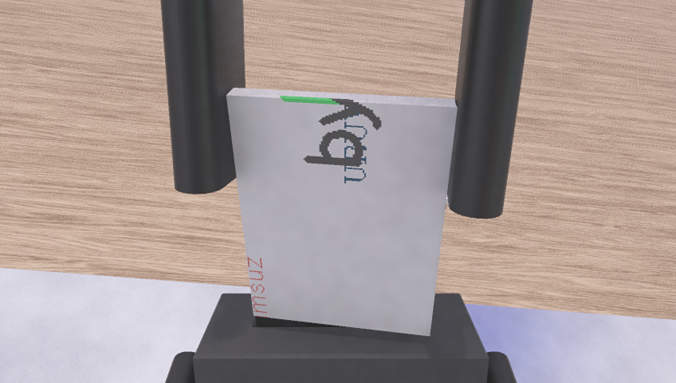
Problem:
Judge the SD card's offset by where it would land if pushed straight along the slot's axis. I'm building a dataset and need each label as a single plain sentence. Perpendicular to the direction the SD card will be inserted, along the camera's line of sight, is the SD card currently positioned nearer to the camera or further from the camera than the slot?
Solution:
It is positioned nearer to the camera.
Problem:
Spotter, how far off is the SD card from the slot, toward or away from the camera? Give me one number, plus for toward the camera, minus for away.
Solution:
+3 mm
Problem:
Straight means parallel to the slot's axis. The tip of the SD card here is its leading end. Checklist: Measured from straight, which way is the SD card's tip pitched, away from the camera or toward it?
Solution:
The tip is pitched 12.1° away from the camera.
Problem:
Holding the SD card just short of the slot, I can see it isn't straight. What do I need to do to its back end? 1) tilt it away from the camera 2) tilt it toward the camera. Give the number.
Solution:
1
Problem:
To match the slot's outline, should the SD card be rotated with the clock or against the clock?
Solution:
against
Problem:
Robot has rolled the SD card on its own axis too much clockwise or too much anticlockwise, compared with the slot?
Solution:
clockwise
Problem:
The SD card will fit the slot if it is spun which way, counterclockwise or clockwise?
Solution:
counterclockwise
